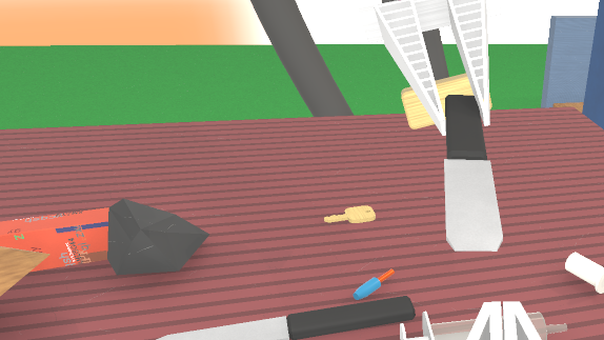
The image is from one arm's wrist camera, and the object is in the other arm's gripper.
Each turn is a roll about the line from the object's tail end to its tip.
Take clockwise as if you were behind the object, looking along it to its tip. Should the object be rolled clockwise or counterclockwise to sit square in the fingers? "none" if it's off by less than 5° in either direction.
Clockwise
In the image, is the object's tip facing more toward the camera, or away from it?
Toward
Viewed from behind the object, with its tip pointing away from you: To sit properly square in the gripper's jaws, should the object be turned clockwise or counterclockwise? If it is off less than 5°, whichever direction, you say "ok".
Clockwise
